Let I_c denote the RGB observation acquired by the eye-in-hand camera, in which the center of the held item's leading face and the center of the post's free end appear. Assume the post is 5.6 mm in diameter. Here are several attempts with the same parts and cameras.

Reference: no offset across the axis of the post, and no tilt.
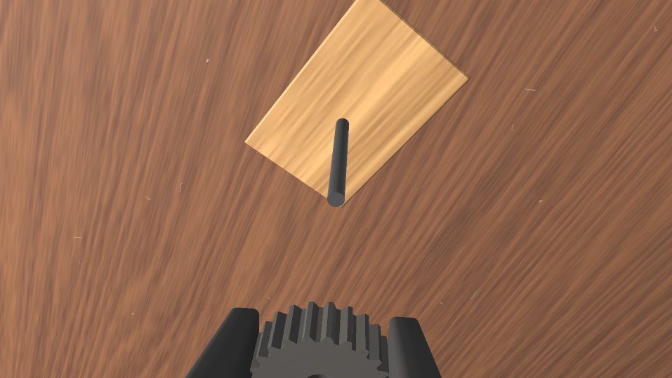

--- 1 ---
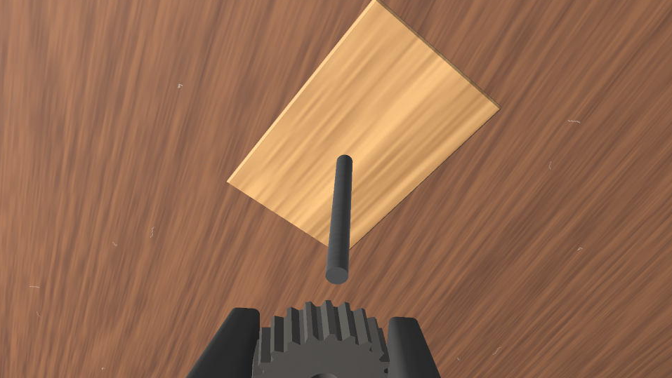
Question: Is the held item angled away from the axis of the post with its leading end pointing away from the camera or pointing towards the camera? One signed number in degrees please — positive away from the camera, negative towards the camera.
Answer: 1

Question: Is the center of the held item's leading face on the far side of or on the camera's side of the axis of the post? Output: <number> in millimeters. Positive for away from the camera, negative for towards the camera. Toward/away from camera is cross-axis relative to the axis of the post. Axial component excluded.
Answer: 3.4

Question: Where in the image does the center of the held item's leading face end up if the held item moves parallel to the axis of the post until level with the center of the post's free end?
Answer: (325, 285)

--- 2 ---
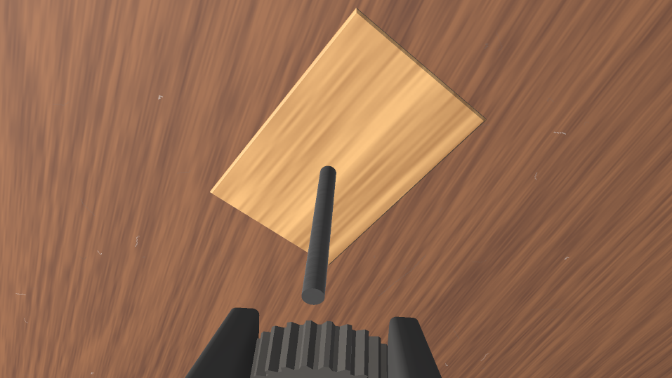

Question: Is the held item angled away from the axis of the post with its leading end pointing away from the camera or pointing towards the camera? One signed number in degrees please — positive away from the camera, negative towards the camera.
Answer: -16

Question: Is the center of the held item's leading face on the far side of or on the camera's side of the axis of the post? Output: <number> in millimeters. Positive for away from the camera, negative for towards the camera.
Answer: -1.4

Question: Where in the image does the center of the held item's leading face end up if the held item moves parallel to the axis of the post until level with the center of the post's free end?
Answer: (327, 293)

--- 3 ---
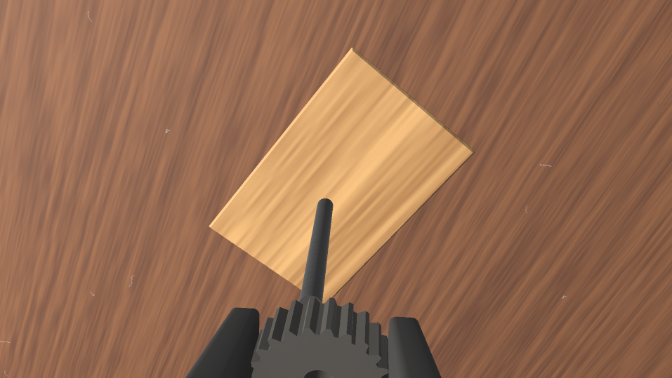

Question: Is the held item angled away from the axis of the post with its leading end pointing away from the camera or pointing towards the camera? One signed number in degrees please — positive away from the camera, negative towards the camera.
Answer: -5

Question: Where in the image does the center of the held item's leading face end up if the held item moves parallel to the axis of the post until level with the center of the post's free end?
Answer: (327, 306)

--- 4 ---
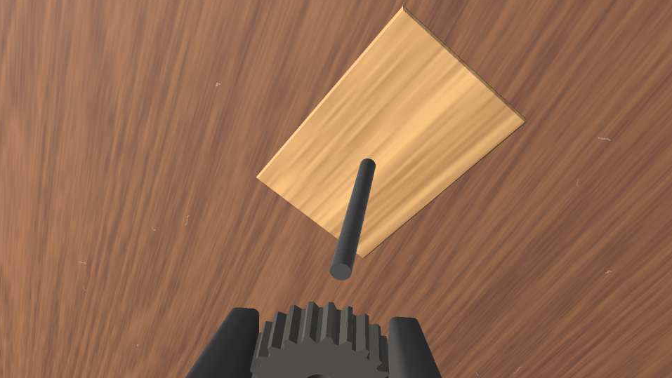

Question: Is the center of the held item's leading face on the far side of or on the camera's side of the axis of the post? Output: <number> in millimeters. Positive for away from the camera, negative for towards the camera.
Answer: 1.3

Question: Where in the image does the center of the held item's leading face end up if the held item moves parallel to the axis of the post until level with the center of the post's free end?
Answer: (341, 276)
